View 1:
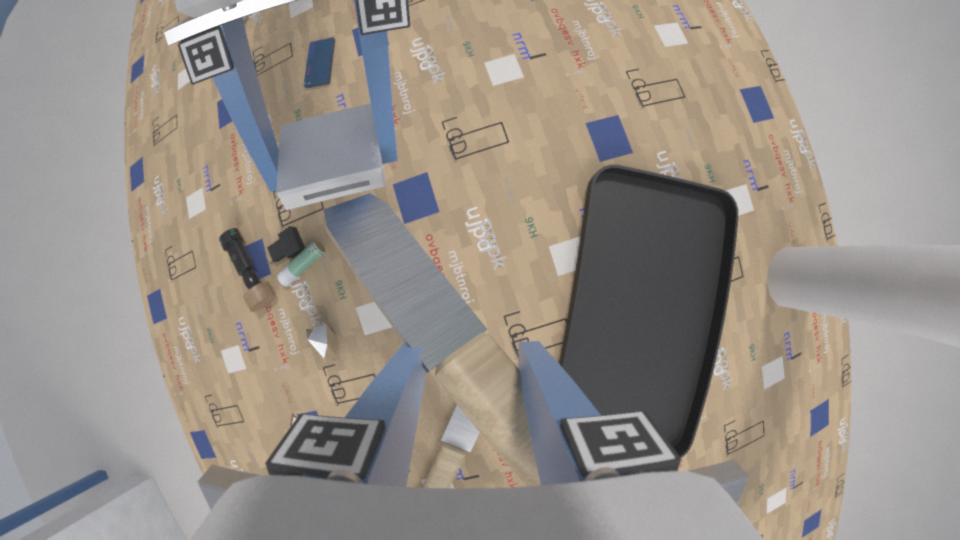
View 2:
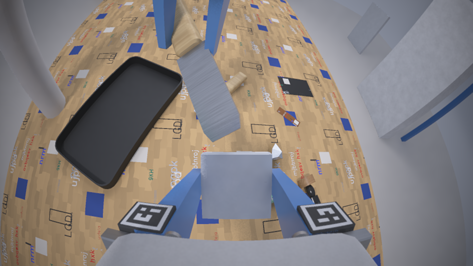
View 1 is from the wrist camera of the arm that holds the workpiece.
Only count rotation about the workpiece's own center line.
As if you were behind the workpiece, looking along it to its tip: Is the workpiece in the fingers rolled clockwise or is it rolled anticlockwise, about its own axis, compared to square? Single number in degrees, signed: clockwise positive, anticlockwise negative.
+29
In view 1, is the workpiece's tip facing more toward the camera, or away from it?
away
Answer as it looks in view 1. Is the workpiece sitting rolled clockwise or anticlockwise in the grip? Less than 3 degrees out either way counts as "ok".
clockwise
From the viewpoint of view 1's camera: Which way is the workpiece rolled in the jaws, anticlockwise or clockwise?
clockwise
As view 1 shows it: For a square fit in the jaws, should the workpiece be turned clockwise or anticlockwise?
anticlockwise
